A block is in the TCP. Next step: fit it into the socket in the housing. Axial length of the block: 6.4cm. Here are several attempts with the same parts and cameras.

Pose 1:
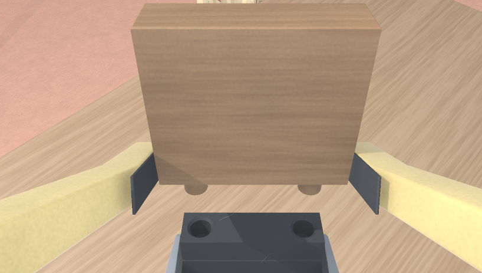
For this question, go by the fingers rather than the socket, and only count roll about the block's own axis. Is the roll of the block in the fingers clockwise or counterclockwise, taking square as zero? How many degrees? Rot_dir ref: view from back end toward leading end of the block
0.0 degrees

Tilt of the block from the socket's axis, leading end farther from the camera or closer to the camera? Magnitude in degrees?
0.0 degrees

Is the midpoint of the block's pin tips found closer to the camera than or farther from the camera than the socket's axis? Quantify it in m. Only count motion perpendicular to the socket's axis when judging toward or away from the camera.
0.000 m

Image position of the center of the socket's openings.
(252, 227)

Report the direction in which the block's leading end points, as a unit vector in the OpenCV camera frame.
[0.00, 0.79, 0.61]

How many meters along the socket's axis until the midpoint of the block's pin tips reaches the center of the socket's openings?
0.022 m

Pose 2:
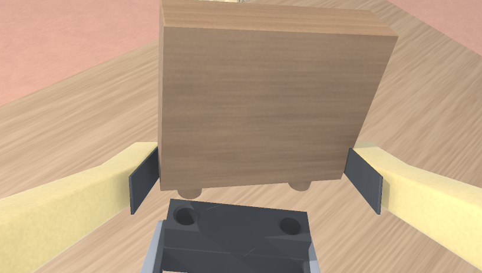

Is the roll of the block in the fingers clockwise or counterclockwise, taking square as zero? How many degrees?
12.9 degrees counterclockwise

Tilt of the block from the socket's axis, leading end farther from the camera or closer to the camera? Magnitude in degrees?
0.0 degrees

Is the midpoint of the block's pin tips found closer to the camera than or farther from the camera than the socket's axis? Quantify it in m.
0.000 m

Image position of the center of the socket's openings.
(239, 219)

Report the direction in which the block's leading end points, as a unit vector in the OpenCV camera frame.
[-0.14, 0.78, 0.61]

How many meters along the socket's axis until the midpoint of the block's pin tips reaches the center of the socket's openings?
0.018 m

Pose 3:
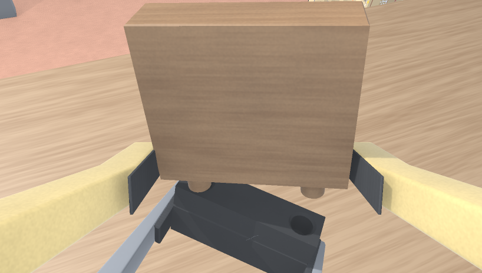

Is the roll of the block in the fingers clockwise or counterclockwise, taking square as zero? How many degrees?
7.3 degrees clockwise

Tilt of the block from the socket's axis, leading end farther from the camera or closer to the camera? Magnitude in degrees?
1.5 degrees closer

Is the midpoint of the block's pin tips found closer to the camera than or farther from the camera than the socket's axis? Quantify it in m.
0.000 m

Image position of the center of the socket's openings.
(251, 201)

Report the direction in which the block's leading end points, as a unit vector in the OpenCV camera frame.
[0.05, 0.80, 0.59]

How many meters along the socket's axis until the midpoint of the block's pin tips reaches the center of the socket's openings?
0.007 m

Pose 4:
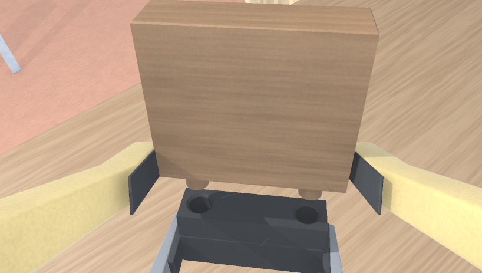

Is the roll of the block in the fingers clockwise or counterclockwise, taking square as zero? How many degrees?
7.2 degrees clockwise

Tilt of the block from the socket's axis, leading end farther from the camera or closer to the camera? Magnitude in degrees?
0.0 degrees

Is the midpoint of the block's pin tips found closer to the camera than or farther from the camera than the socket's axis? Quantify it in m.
0.000 m

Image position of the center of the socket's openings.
(252, 208)

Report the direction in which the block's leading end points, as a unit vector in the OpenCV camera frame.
[0.01, 0.79, 0.61]

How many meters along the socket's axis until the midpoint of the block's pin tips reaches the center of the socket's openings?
0.011 m

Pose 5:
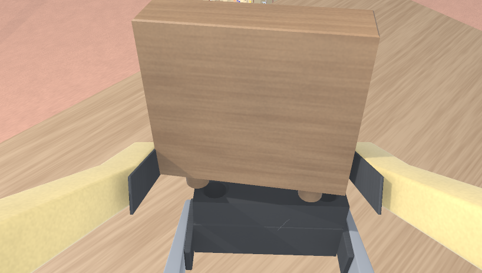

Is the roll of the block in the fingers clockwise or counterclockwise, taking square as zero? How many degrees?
9.2 degrees clockwise

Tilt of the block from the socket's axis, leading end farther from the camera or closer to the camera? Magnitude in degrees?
3.0 degrees farther

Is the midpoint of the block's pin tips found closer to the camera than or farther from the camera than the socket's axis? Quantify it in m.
0.002 m closer

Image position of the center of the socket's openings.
(270, 189)

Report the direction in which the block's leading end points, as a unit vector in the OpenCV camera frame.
[0.00, 0.79, 0.61]

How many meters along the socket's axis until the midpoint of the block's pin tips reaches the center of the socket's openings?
0.002 m
